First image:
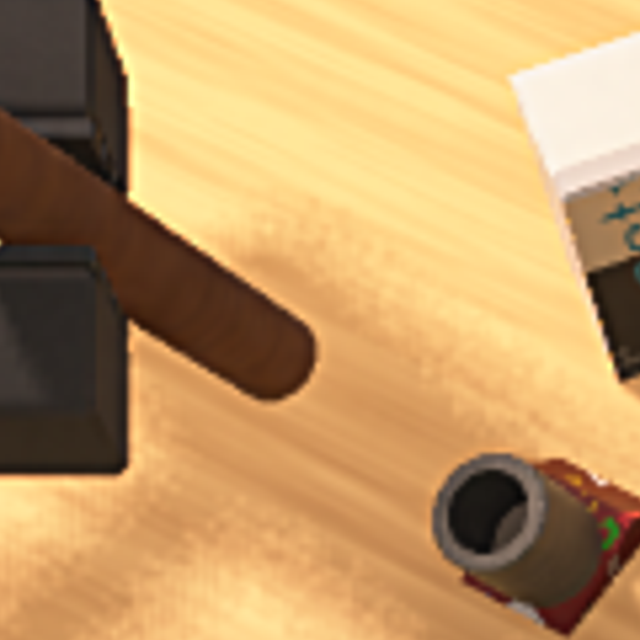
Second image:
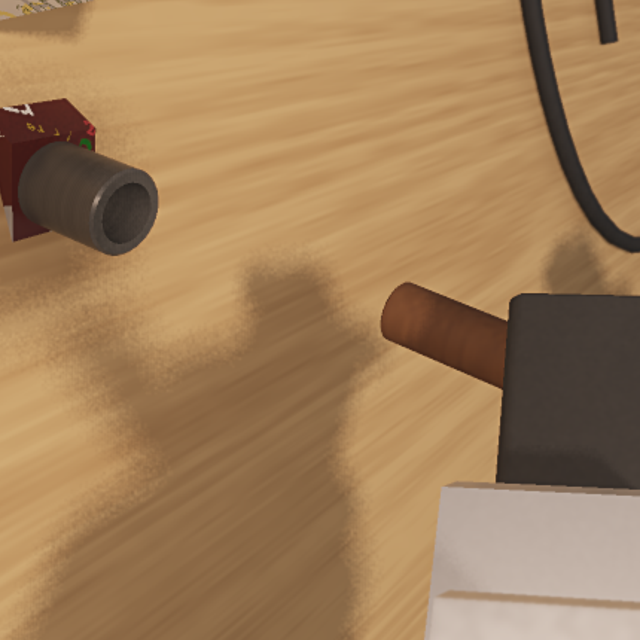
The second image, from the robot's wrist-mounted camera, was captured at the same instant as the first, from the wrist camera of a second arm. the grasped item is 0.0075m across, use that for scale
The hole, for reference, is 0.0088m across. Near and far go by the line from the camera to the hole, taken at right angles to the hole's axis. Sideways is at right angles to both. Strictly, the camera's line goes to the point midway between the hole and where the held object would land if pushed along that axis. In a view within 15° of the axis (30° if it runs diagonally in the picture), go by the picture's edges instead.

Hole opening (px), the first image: (487, 511)
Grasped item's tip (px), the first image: (278, 360)
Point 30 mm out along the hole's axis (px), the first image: (336, 413)
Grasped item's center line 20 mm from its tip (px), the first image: (131, 263)
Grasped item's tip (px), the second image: (396, 310)
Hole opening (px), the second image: (127, 213)
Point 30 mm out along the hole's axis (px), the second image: (302, 285)
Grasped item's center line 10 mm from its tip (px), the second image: (467, 339)
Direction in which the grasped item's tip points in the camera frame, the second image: [-0.85, -0.33, 0.41]
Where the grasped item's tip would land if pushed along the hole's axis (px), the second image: (136, 204)
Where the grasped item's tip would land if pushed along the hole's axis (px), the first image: (505, 510)
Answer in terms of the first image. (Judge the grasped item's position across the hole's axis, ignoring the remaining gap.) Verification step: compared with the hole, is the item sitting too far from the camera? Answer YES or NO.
NO
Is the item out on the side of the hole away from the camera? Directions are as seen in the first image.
No
